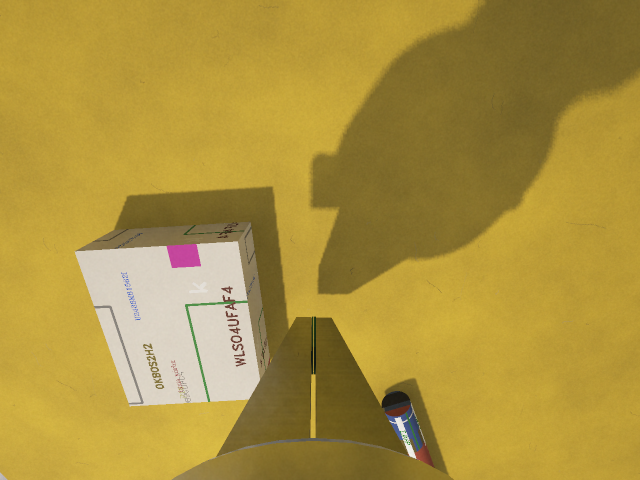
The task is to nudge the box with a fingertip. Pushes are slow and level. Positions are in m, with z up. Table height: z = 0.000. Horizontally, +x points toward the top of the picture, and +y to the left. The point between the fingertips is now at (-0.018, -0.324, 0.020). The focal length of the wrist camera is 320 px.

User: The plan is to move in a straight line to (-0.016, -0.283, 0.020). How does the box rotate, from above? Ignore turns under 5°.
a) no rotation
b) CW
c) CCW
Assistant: a

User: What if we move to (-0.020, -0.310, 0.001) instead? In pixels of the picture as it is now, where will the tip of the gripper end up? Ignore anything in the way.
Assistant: (285, 308)

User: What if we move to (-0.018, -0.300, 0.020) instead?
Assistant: (259, 329)
